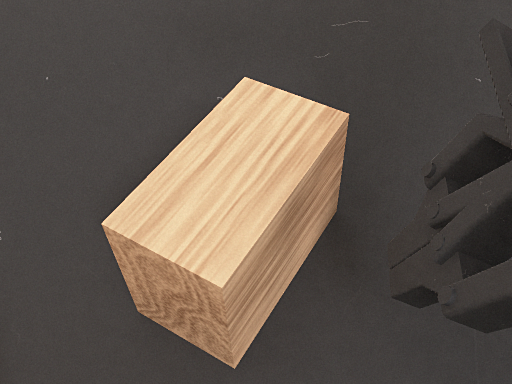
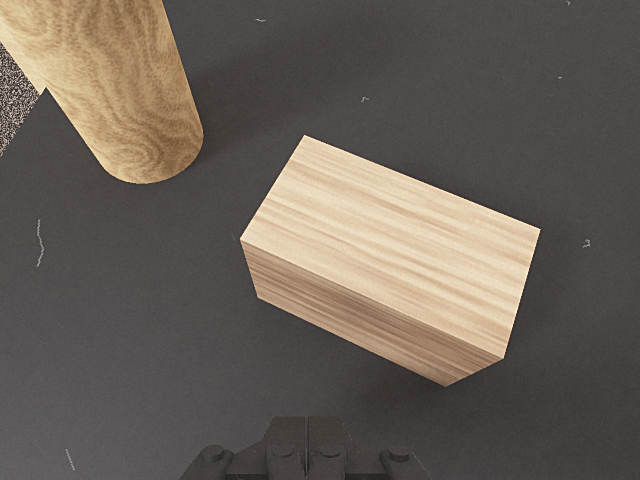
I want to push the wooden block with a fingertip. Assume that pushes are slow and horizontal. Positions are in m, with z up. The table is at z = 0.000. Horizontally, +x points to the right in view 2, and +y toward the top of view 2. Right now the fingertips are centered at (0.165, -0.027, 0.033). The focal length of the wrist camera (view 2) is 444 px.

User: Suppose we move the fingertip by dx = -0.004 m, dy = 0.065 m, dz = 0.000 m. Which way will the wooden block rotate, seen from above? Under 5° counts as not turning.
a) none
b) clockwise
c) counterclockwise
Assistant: b

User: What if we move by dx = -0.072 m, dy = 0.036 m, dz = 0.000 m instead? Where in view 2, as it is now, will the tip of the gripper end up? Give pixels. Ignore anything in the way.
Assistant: (67, 305)

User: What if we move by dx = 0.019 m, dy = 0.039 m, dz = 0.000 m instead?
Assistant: (370, 297)
